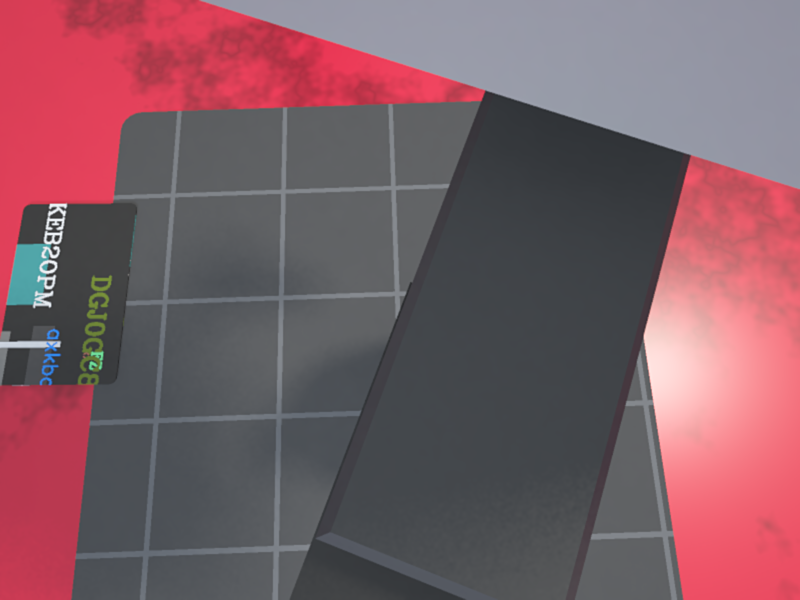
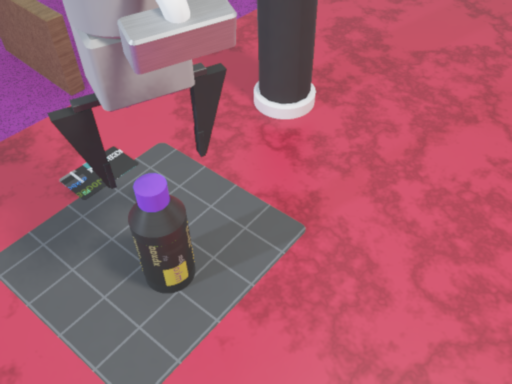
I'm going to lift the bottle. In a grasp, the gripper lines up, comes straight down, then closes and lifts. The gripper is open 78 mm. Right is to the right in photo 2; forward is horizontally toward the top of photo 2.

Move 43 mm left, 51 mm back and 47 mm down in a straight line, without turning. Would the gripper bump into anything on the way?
Yes
